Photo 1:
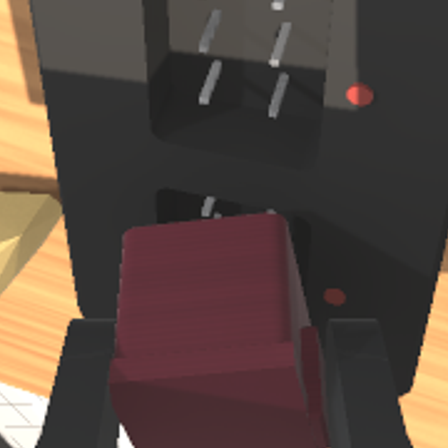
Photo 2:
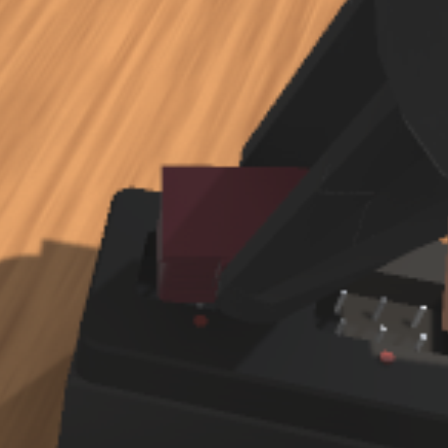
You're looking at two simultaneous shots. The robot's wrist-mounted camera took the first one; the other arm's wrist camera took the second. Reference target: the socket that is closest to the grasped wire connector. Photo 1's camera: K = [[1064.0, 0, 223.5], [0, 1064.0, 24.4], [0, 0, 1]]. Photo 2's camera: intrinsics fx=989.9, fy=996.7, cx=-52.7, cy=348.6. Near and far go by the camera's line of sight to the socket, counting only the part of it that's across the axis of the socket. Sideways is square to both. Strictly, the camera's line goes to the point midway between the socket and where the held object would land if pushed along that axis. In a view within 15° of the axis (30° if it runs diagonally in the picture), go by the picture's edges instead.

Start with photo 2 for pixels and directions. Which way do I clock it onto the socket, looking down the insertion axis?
Clockwise
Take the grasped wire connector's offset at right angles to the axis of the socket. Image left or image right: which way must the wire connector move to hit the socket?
Image left
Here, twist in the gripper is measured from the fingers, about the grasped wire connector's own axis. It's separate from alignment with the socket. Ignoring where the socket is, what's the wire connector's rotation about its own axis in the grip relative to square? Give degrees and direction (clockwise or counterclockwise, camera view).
10.3° counterclockwise
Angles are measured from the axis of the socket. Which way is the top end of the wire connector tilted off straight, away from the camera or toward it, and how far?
Toward the camera, 15.1 degrees
